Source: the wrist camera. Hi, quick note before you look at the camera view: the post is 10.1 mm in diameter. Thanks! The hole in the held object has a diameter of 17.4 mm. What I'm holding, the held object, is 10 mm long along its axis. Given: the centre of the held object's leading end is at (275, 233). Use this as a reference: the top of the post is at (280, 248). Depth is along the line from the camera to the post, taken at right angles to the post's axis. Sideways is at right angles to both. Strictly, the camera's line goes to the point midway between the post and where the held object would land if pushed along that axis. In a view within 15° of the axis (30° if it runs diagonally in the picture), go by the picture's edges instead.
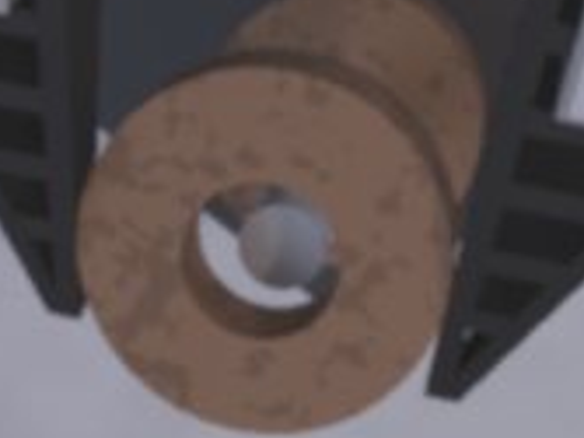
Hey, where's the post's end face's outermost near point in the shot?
(300, 210)
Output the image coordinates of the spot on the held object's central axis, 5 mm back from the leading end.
(267, 248)
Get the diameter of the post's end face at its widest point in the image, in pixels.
88
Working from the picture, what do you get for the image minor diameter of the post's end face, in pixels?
83
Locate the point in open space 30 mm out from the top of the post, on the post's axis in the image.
(229, 351)
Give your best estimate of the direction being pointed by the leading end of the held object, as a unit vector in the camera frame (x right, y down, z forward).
[0.23, -0.50, 0.84]
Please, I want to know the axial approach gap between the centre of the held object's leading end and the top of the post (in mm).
2.7
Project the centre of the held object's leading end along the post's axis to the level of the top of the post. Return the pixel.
(279, 225)
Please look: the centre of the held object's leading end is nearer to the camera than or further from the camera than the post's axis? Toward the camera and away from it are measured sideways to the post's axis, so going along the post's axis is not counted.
Nearer
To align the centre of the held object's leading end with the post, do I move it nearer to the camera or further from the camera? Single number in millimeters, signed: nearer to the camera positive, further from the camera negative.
-2.3
